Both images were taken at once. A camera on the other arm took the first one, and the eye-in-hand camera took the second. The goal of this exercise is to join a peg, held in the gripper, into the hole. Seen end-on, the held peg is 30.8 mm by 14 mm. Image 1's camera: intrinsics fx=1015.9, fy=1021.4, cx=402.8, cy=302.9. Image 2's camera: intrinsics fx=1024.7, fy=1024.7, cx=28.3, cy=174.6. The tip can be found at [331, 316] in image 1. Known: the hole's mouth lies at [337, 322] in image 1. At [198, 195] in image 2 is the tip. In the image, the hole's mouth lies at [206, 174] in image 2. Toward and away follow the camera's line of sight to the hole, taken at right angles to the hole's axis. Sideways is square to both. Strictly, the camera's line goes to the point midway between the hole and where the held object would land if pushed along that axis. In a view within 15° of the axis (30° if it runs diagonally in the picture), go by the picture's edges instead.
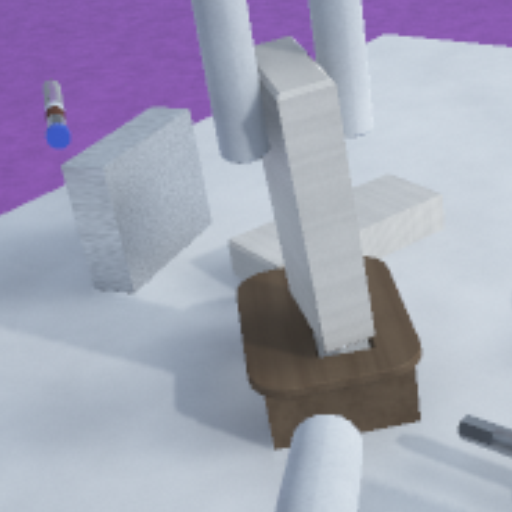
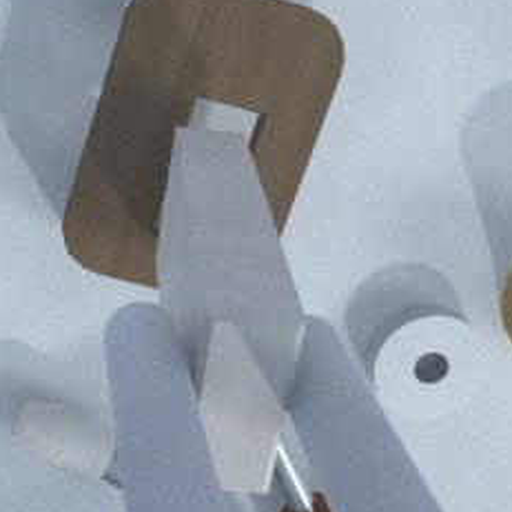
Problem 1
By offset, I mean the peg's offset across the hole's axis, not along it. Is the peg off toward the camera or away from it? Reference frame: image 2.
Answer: away

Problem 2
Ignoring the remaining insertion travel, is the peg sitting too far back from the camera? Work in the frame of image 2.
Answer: Yes.

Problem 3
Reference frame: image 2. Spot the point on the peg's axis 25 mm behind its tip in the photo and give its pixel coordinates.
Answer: [208, 250]

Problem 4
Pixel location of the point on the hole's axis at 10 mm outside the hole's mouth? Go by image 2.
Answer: [215, 188]

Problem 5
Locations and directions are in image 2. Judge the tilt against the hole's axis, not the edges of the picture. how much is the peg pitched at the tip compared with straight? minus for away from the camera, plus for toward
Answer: +3.4°

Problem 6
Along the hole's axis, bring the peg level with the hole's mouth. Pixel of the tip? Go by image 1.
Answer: [333, 330]

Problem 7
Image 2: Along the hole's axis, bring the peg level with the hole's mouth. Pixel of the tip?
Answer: [194, 189]

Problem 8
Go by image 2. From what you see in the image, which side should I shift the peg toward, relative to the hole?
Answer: The right

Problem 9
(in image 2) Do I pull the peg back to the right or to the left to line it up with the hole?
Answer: right

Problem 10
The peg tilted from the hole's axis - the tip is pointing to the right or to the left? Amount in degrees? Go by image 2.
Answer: Right, 7.1 degrees

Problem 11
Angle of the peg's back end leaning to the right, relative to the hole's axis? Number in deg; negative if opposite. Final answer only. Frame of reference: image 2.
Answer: -7.1

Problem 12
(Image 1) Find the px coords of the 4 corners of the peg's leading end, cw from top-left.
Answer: [295, 295], [333, 282], [370, 337], [329, 352]

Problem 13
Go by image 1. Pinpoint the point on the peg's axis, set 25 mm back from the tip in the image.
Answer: [317, 241]

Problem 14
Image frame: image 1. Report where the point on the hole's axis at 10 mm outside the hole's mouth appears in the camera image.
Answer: [332, 291]

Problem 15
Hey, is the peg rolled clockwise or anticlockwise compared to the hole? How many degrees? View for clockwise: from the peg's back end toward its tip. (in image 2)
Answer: Anticlockwise, 10.7 degrees

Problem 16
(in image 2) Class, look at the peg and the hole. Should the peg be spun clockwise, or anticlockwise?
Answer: clockwise

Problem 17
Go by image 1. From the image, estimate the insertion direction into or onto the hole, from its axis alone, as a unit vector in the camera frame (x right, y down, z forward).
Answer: [0.09, 0.86, 0.50]

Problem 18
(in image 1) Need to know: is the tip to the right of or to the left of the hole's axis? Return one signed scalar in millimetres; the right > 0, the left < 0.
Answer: -1

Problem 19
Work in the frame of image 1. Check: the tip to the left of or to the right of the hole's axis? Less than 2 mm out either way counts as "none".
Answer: none
